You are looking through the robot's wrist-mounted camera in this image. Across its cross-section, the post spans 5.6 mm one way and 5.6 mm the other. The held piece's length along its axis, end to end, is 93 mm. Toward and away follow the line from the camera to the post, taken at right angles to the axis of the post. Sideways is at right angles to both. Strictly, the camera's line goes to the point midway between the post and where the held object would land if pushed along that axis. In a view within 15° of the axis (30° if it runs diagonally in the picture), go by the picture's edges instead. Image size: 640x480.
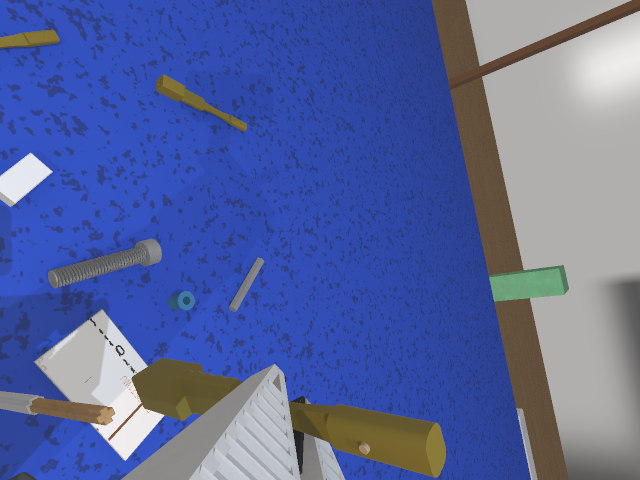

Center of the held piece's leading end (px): (153, 382)
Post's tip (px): (106, 415)
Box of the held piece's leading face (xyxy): [130, 356, 175, 409]
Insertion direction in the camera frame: [-0.78, 0.19, 0.59]
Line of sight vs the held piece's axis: 30°
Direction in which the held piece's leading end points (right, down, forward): [-0.77, 0.10, 0.63]
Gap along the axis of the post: 23 mm
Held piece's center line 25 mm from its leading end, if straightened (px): (202, 384)
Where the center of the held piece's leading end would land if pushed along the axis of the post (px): (117, 381)
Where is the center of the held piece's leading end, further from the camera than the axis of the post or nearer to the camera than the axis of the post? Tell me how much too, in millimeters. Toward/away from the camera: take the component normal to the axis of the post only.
0 mm
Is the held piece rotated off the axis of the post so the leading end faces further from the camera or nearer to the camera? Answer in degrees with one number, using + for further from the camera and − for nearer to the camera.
0
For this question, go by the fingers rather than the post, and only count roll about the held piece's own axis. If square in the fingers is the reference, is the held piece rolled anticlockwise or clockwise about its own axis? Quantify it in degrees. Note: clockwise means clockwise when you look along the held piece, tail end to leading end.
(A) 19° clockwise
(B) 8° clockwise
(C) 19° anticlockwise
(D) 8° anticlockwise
A
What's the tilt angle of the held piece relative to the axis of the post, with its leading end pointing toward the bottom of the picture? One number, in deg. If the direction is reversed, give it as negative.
-5
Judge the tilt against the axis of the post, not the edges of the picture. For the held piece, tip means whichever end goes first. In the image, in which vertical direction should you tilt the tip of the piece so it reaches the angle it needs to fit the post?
Down
